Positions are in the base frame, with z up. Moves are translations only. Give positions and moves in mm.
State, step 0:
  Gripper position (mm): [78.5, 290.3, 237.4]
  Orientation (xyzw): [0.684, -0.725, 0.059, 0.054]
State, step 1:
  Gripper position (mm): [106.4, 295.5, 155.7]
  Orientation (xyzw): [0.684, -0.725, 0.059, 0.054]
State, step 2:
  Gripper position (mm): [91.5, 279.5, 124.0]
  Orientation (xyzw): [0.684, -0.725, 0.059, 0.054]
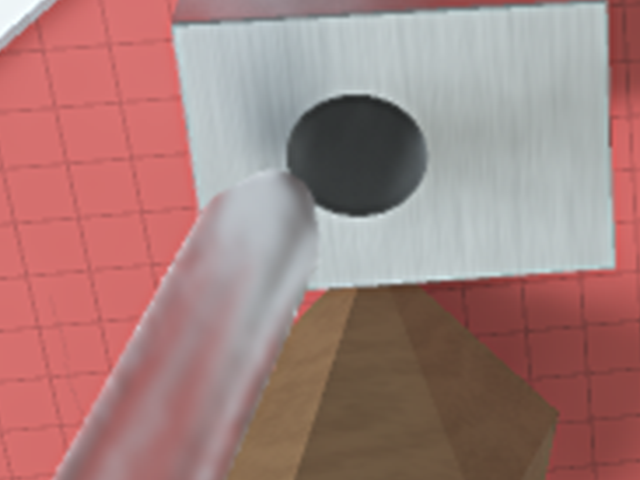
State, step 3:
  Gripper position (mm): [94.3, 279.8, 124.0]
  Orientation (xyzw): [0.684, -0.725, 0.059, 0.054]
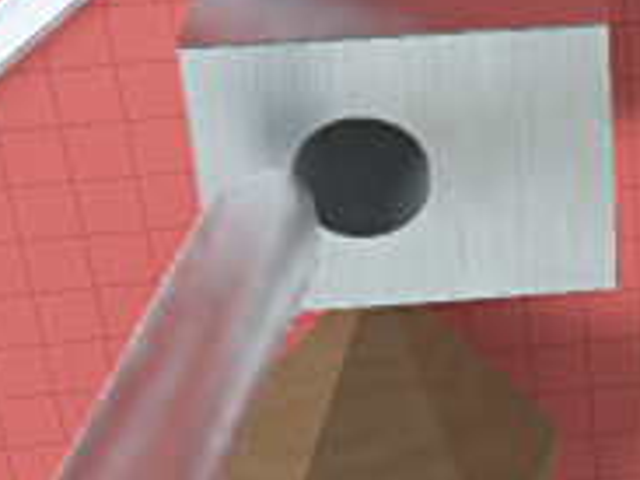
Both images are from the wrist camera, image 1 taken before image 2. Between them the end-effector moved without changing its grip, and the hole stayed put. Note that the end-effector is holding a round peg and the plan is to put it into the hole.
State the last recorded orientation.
[0.684, -0.725, 0.059, 0.054]
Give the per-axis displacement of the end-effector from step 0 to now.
[15.8, -10.5, -113.4]
